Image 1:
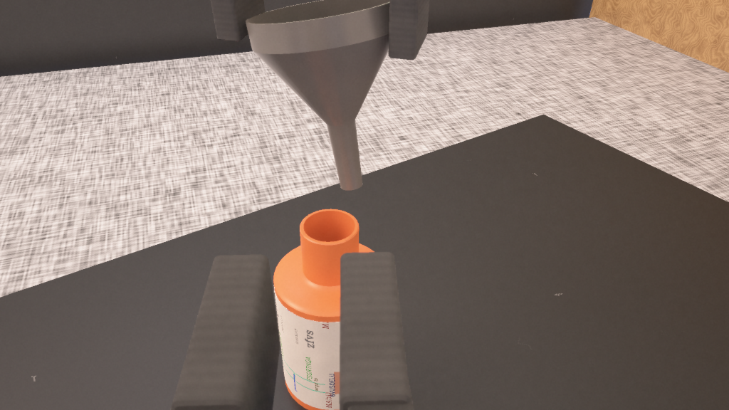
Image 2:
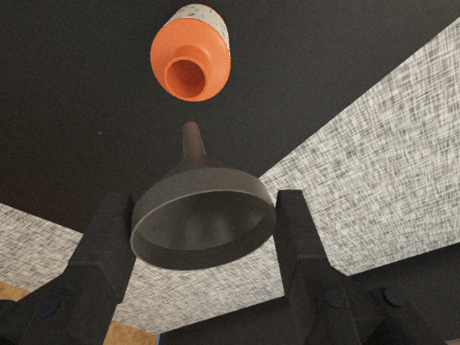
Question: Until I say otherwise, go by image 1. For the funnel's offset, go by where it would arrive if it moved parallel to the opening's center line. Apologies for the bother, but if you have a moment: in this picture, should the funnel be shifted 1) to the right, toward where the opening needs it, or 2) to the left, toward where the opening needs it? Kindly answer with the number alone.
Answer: 2
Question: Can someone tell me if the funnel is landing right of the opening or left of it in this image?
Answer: It's landing right of it.
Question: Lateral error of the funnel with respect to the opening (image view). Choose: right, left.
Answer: Right
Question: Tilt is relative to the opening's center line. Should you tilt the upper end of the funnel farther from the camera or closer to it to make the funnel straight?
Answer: closer
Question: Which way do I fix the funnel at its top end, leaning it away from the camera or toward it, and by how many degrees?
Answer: Toward the camera, 8°
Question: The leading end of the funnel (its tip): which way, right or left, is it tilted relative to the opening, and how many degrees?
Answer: Right, 8°
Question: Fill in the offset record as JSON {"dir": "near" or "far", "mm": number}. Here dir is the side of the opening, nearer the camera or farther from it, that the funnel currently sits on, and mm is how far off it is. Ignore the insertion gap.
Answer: {"dir": "far", "mm": 27.2}
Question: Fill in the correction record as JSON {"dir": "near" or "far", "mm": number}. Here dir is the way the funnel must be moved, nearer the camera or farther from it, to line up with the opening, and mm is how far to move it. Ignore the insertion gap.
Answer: {"dir": "near", "mm": 27.2}
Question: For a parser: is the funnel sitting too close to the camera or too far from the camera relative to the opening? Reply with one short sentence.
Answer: It is too far from the camera.
